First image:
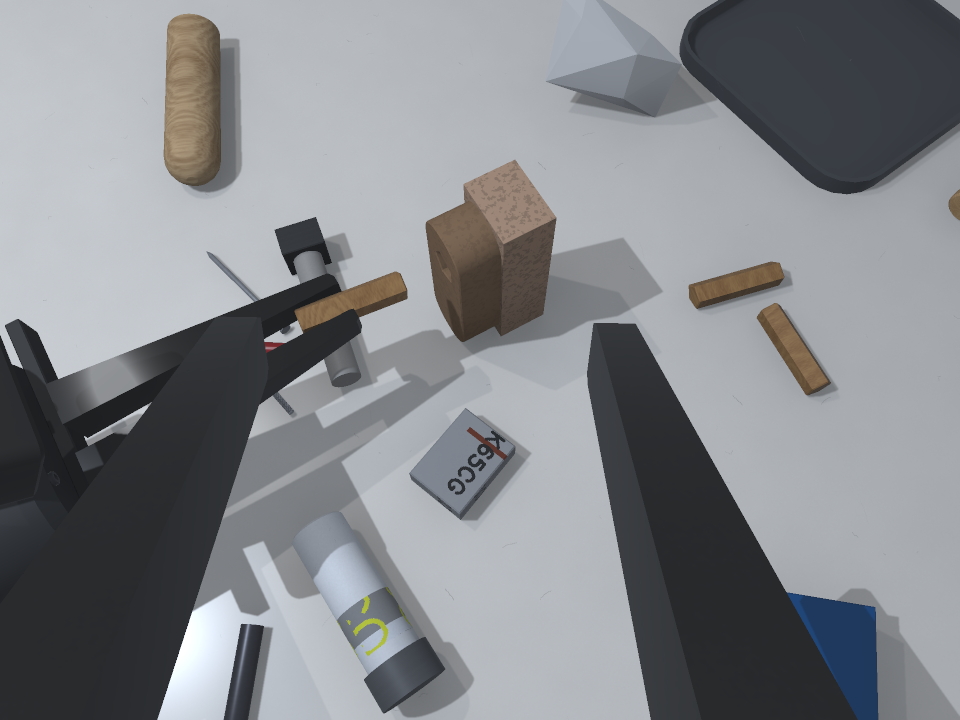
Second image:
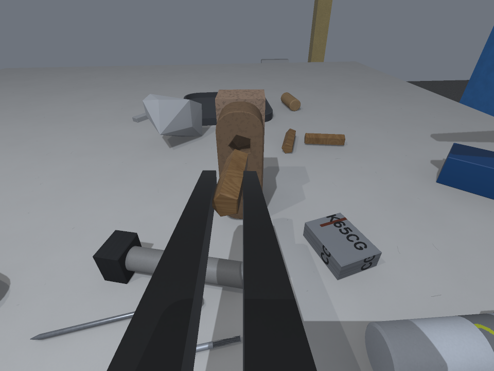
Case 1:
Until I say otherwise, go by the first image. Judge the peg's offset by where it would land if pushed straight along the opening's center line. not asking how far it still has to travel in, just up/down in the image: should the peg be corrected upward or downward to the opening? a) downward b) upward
a
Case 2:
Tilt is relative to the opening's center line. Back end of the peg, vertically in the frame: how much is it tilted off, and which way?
5°, up
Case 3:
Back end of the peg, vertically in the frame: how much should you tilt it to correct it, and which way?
5°, down
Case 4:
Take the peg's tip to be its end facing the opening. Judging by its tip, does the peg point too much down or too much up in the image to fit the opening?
down
